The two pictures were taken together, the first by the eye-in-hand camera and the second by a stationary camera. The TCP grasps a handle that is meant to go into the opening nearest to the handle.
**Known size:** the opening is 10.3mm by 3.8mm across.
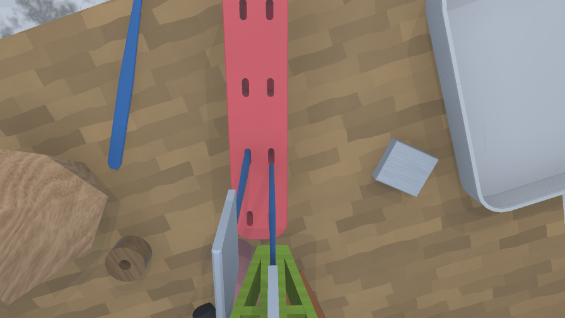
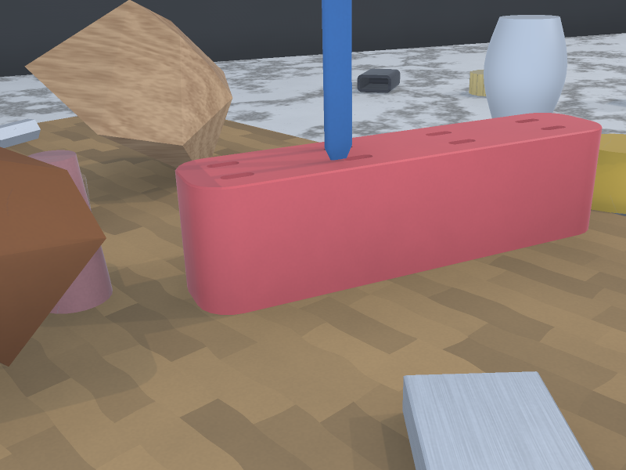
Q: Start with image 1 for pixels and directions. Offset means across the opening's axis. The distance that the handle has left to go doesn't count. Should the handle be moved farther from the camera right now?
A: No
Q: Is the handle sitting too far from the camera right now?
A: Yes
